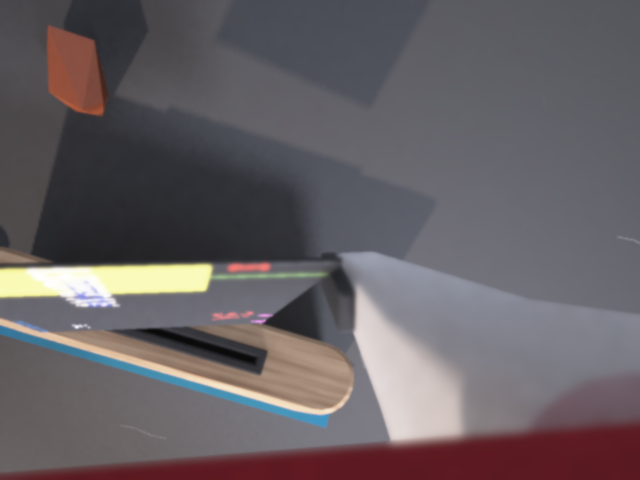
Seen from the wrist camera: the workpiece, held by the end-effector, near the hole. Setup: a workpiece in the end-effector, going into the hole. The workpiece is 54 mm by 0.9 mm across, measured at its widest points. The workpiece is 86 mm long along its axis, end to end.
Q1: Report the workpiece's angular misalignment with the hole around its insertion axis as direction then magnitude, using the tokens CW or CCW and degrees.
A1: CCW 19
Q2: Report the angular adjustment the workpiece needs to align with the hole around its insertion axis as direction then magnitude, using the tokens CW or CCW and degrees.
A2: CW 19
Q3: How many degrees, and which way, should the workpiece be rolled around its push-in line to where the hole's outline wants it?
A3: 19° clockwise.
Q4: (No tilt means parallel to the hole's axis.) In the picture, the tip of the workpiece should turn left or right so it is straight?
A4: right
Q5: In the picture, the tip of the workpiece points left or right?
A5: left
